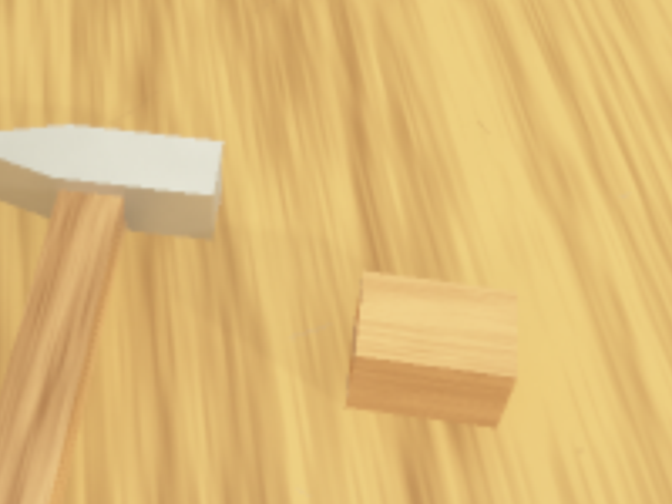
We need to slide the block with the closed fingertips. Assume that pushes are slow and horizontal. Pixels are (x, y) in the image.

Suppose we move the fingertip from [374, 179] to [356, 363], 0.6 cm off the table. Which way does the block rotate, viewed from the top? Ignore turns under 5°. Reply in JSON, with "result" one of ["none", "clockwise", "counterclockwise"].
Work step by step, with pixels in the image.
In the image, it goes mostly down.
The center of mass is at [430, 349]. Projected to the push's height, it's at [426, 363].
The push's line passes left of the center of mass.
Pushing down, left of the center of mass, turns it counterclockwise.
Answer: {"result": "counterclockwise"}
